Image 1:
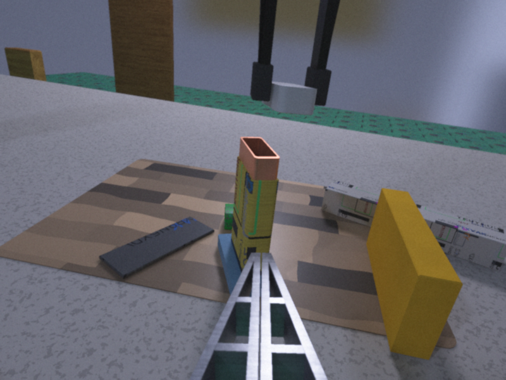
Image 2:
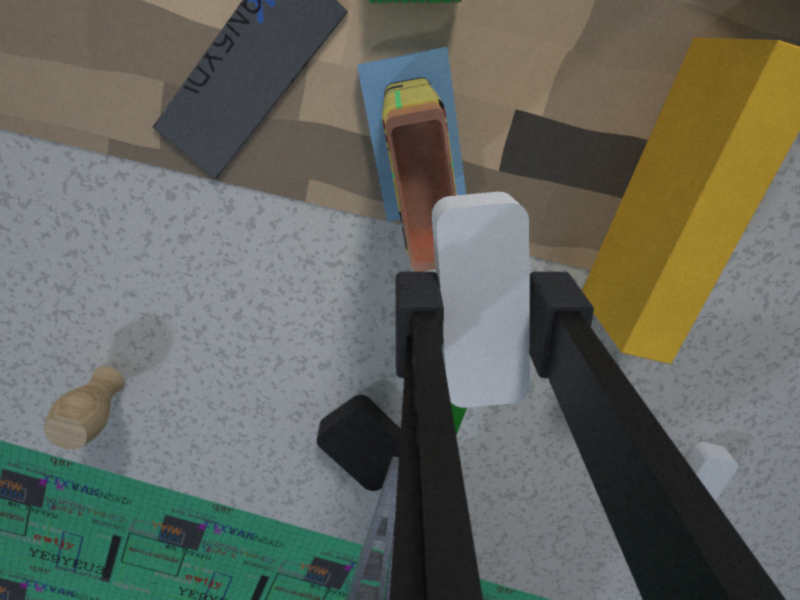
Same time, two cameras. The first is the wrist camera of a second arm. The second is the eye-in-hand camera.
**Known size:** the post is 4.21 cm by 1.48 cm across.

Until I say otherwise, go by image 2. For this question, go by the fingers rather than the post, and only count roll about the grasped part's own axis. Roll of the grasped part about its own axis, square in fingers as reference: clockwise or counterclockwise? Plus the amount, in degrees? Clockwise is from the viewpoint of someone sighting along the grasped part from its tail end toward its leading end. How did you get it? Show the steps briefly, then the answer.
Across its leading end, its midline runs from [437, 296] to [516, 288]
Square in the fingers, that would run from [437, 292] to [516, 292]
So it's rolled about 5° counterclockwise
So: counterclockwise, 5°
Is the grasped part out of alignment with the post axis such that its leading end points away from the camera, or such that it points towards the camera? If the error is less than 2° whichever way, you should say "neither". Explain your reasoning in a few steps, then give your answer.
If it were straight, the grasped part would be seen about 26° from end-on
It's seen about 22° from end-on
Its tail end leans 26 - 22 = 4° towards the camera, so its leading end points away from the camera
So: away
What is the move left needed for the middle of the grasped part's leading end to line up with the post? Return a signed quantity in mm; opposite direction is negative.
5.5
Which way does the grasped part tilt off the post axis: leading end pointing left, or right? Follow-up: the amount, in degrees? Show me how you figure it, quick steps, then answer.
Leading end at [476, 292]
10 mm back along its center line: [484, 308]
If it were straight, that would be at [483, 311]
The difference has a component of 1.8 px right
At about 4.71 px/mm, that's 1.8 / 4.71 = 0.4 mm
Its tail end leans asin(0.4 / 10) = 2° that way, so its leading end points left
So: left, 2°
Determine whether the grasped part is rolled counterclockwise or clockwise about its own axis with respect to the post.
clockwise
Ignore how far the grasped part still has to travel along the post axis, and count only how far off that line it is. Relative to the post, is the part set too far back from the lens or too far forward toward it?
Too far back from the lens, 17.9 mm.
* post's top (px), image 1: [258, 146]
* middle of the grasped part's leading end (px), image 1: [284, 108]
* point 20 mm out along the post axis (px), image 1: [261, 113]
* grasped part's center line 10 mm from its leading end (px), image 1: [287, 88]
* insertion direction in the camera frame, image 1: [-0.09, 0.91, 0.42]
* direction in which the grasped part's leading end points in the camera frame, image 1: [-0.10, 0.93, 0.35]
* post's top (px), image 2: [427, 195]
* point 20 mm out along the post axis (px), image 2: [431, 218]
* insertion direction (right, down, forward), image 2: [0.00, -0.43, 0.90]
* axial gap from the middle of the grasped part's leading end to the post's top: 27.2 mm
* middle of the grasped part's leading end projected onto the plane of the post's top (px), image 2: [463, 251]
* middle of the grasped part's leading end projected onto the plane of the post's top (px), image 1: [278, 156]
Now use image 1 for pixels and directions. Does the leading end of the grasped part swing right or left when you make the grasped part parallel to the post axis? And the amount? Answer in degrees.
0°
